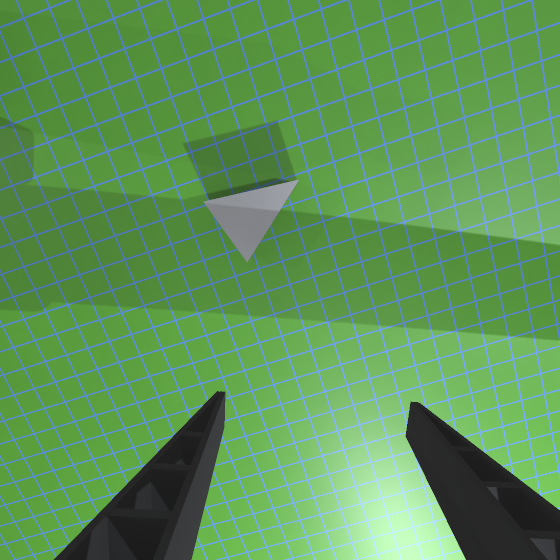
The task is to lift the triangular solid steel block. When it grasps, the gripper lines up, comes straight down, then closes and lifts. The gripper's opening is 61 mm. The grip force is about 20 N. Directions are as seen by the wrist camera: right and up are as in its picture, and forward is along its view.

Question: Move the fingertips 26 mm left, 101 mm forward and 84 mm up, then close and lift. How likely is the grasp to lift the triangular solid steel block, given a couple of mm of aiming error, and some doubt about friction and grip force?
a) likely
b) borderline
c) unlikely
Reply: b

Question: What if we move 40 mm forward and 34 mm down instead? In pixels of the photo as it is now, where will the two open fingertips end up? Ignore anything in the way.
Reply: (239, 448) and (373, 456)

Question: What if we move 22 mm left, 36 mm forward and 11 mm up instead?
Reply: (188, 353) and (326, 360)

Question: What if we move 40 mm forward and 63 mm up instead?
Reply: (239, 235) and (373, 242)

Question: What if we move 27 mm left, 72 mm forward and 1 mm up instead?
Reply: (197, 355) and (308, 361)

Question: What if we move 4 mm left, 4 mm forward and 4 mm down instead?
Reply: (214, 416) and (391, 425)

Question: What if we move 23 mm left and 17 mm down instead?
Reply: (154, 458) and (337, 468)

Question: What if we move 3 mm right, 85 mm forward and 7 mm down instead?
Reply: (253, 364) and (357, 370)

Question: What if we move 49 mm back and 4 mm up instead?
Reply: (180, 491) and (510, 509)
